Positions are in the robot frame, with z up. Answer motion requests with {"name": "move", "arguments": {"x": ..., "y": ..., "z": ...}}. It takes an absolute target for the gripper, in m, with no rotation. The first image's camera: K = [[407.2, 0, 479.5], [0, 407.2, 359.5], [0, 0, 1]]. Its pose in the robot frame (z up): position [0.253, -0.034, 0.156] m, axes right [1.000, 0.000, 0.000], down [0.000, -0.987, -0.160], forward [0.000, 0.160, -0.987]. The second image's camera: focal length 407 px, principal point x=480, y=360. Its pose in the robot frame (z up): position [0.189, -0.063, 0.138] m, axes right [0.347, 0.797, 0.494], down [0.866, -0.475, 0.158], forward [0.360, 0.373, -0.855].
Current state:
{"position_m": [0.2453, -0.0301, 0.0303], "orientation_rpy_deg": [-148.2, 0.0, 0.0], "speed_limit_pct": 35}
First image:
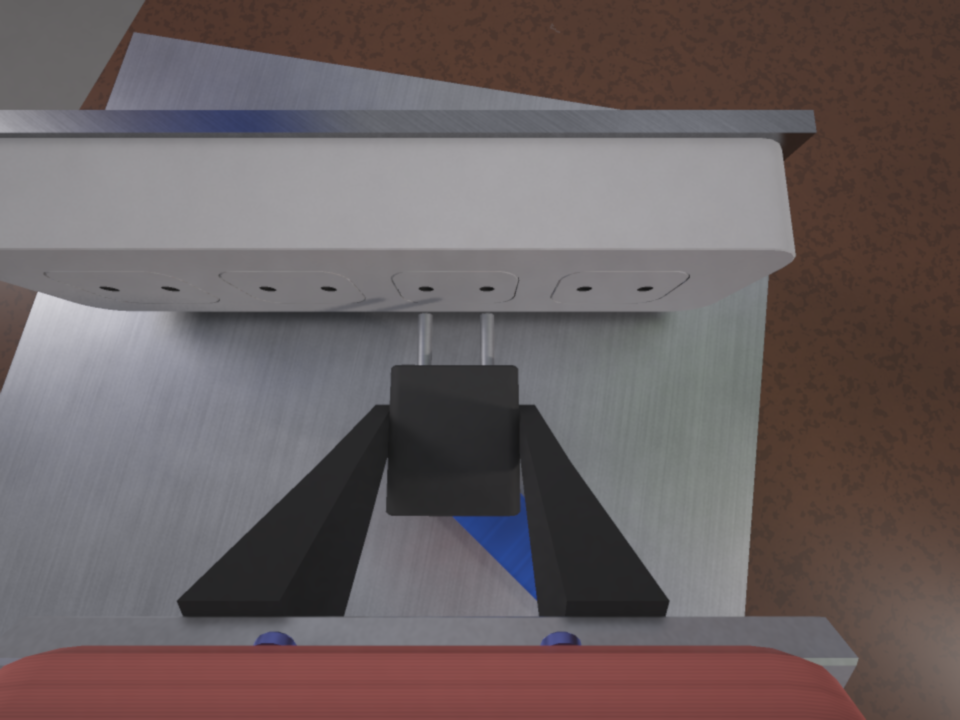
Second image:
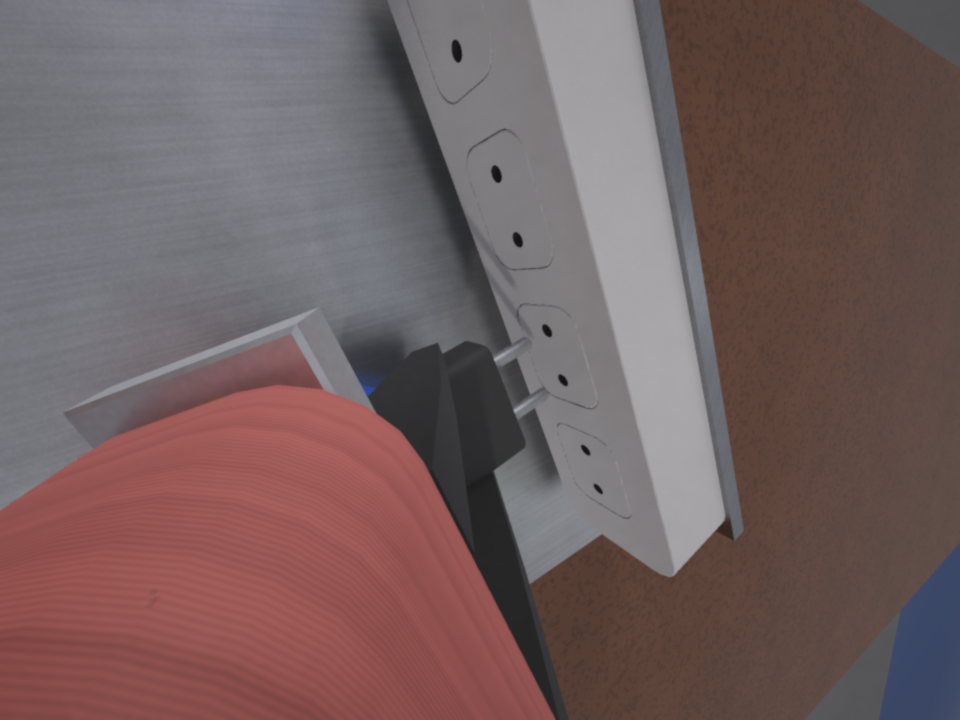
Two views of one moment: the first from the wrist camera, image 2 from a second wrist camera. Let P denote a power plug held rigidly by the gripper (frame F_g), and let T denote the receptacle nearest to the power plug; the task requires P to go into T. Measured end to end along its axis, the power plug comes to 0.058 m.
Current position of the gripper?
[0.2453, -0.0301, 0.0303]
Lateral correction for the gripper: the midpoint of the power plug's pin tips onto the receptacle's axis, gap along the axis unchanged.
{"name": "move", "arguments": {"x": 0.2453, "y": -0.0301, "z": 0.0302}}
